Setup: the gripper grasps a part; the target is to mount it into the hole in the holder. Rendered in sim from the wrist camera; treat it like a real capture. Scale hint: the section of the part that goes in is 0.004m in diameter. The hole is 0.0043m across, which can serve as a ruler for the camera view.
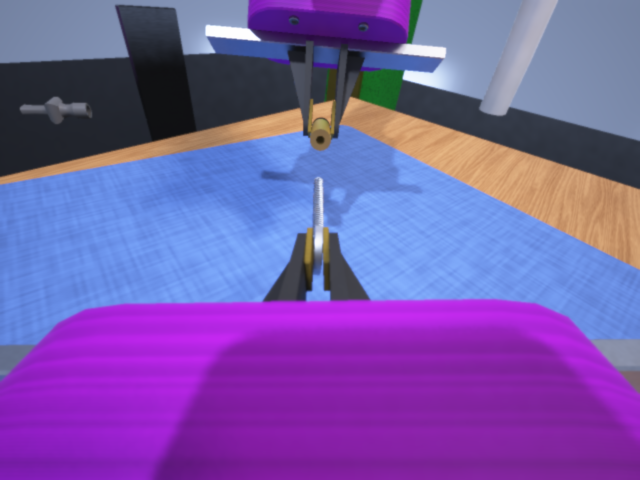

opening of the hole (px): [320, 140]
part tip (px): [318, 181]
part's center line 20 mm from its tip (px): [318, 212]
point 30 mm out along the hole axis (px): [319, 159]
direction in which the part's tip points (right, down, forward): [0.00, -0.71, 0.71]

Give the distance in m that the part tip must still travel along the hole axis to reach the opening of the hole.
Hard to tell from nearly end-on: probably 0.025 to 0.042 m. A side view would settle it.
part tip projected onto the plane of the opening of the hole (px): [319, 153]

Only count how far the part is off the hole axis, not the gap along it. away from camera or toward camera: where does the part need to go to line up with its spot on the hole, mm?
toward camera, 7 mm

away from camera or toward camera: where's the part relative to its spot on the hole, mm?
away from camera, 7 mm

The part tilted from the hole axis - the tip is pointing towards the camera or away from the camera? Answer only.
towards

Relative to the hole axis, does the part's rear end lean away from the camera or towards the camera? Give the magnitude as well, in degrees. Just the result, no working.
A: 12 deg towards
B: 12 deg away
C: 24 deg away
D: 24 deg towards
B

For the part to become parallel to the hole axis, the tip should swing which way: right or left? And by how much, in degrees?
right, 1 deg

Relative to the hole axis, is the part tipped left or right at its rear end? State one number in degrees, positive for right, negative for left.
1
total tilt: 12 deg
